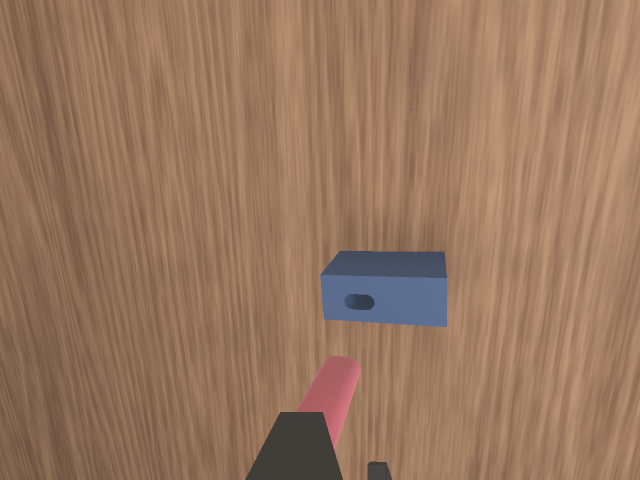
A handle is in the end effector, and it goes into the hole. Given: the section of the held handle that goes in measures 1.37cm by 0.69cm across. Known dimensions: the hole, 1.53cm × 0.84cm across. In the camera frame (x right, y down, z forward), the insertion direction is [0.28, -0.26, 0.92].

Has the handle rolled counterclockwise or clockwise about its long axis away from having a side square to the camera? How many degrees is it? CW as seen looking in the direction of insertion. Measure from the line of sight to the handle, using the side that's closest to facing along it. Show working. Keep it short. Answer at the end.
Across its leading end, its midline runs from [333, 359] to [355, 363]
Square to the camera, that would run from [333, 356] to [354, 366]
So it's rolled about 20° counterclockwise
=> 20 degrees counterclockwise
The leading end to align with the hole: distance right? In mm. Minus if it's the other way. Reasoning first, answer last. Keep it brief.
Leading end at [343, 361], hole at [359, 302]
Gap along the axis ≈ 51.6 mm
Pushed straight in, it lands at [367, 302]
Its miss has a component of 7.9 px right
Scale that way ≈ 2.04 px/mm
Offset = 7.9 / 2.04 = 3.9 mm
=> -3.9
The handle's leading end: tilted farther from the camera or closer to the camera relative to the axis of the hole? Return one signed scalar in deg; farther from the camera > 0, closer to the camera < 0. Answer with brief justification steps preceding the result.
If it were straight, the handle would be seen about 36° from end-on
It's seen about 29° from end-on
Its tail end leans 36 - 29 = 7° closer to the camera, so its leading end points farther from the camera
=> 7
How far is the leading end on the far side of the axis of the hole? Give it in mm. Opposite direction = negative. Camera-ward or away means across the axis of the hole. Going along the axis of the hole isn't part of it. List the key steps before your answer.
Leading end at [343, 361], hole at [359, 302]
Gap along the axis ≈ 51.6 mm
Pushed straight in, it lands at [367, 302]
Its miss has a component of 2.8 px closer to the camera
Scale that way ≈ 1.81 px/mm
Offset = 2.8 / 1.81 = 1.5 mm
=> -1.5
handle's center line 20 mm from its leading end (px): [331, 390]
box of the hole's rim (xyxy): [344, 294, 374, 310]
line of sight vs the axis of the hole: 27 degrees
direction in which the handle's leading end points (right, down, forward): [0.26, -0.14, 0.95]
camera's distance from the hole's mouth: 18.7 cm
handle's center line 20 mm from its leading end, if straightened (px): [329, 397]
